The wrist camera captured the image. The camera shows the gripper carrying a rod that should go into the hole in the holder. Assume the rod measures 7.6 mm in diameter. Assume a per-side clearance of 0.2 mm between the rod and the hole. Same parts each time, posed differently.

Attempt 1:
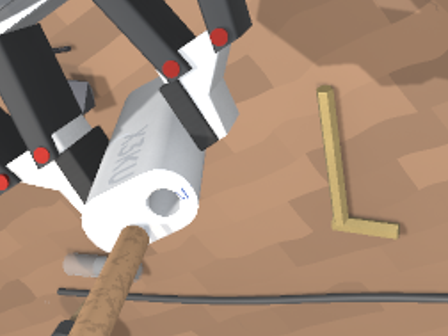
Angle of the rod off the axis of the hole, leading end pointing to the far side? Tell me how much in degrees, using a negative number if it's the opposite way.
5

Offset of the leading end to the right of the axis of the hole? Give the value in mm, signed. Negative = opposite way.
-5
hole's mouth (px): (164, 203)
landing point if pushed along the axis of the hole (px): (135, 236)
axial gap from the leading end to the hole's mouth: 1 mm

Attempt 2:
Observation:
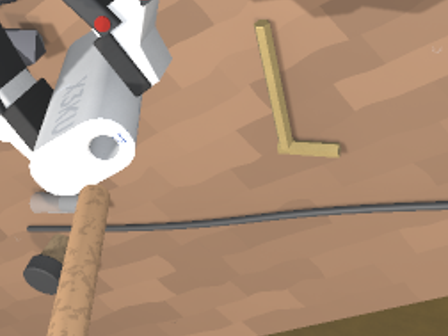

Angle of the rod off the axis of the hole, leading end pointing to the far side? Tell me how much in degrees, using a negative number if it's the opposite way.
0

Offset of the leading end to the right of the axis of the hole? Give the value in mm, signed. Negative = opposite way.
0
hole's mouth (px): (104, 148)
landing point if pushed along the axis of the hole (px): (104, 148)
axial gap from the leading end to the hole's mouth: 20 mm

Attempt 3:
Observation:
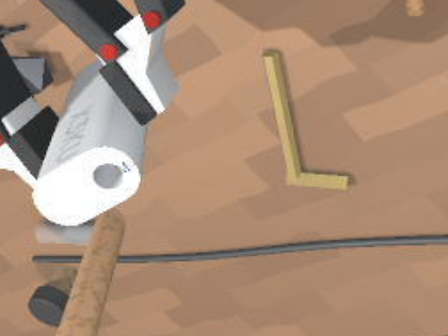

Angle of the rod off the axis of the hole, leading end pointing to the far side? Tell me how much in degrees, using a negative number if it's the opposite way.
5

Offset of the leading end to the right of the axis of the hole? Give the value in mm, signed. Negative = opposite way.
3
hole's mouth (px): (108, 177)
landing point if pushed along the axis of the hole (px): (117, 190)
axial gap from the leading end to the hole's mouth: 15 mm

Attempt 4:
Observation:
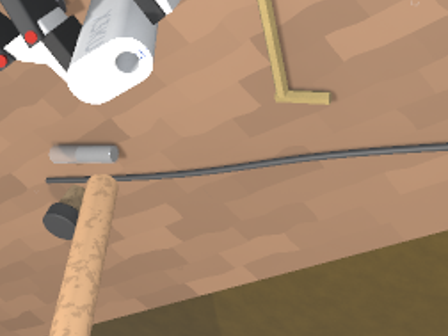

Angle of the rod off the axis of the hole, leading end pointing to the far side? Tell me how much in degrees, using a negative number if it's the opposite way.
-3
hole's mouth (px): (127, 63)
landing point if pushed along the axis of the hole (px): (128, 50)
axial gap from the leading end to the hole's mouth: 70 mm

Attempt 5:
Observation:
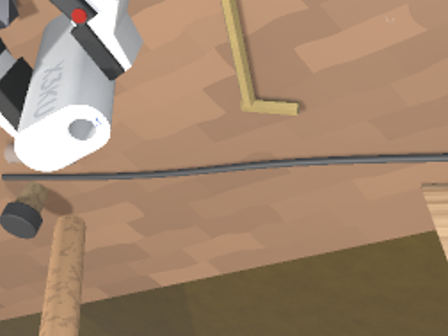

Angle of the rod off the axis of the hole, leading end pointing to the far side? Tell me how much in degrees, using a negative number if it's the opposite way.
14

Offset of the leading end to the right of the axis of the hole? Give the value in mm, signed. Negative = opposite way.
1
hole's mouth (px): (82, 130)
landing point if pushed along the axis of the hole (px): (84, 125)
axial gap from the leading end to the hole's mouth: 40 mm

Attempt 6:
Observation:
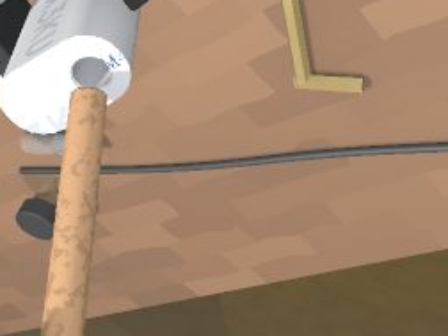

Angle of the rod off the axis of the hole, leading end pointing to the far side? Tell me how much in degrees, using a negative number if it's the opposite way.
-33

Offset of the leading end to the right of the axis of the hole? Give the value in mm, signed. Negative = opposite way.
0
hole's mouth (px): (91, 74)
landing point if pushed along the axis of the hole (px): (91, 81)
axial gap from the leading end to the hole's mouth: 4 mm

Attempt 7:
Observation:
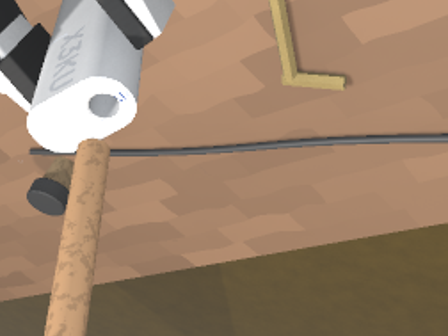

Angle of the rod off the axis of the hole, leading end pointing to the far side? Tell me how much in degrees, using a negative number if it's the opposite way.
-8

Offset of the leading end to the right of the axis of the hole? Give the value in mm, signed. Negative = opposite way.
-1
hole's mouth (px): (104, 107)
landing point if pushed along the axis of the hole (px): (103, 95)
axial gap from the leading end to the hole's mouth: 19 mm

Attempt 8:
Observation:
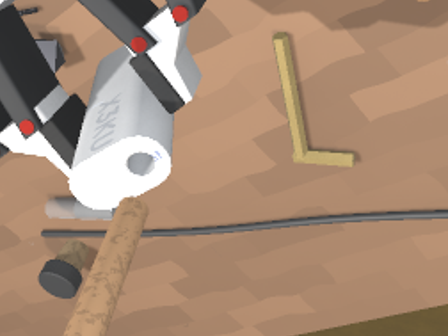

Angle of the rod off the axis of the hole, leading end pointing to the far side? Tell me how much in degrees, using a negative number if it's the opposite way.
2

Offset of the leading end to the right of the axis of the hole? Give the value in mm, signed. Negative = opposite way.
-1
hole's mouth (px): (141, 165)
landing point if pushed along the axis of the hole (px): (140, 149)
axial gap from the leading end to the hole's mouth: 25 mm
